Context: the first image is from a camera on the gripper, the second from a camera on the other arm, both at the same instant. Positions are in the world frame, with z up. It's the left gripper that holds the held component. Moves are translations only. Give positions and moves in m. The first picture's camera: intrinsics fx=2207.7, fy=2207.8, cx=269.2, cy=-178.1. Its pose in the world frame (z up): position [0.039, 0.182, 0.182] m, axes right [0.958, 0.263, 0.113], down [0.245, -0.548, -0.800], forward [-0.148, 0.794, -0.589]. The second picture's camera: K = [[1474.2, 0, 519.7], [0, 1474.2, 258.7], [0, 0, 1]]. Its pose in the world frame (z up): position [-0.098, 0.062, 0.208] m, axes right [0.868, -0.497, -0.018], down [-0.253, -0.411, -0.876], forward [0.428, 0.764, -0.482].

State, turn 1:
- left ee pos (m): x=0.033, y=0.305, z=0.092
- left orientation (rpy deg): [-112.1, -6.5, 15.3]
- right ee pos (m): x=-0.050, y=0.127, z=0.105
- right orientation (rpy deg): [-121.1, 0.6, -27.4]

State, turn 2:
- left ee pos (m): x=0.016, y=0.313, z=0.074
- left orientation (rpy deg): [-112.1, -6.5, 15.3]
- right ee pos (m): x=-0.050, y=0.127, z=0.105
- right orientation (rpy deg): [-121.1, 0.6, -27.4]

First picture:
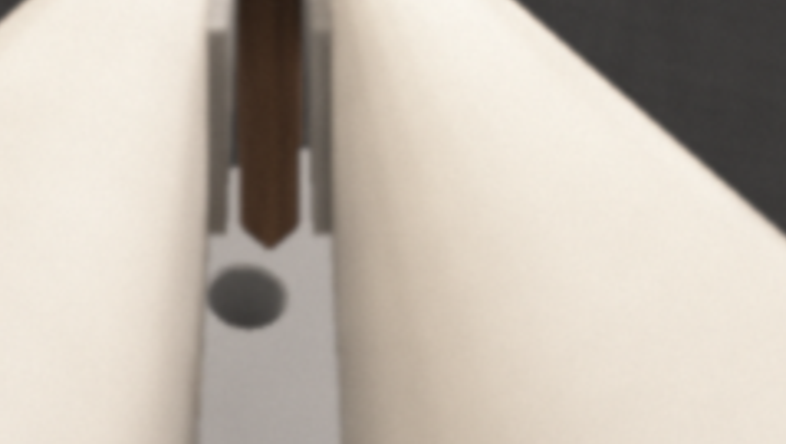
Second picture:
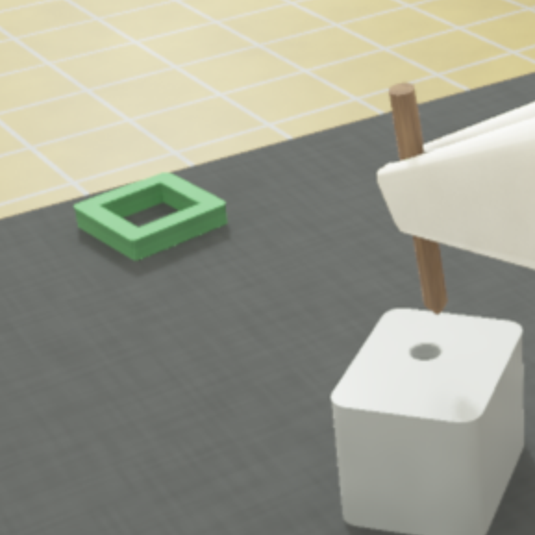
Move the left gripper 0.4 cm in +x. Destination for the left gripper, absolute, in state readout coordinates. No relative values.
x=0.020, y=0.313, z=0.074
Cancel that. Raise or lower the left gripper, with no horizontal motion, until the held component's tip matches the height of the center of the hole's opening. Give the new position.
x=0.016, y=0.313, z=0.063
